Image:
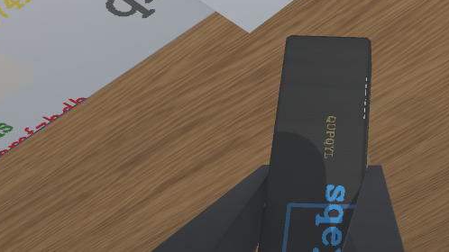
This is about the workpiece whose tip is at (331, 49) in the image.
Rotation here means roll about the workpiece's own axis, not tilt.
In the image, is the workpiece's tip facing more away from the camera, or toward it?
away

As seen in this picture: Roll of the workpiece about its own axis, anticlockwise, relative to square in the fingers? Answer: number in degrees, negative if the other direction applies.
-5

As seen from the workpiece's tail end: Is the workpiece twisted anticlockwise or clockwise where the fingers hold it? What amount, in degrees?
clockwise, 5°
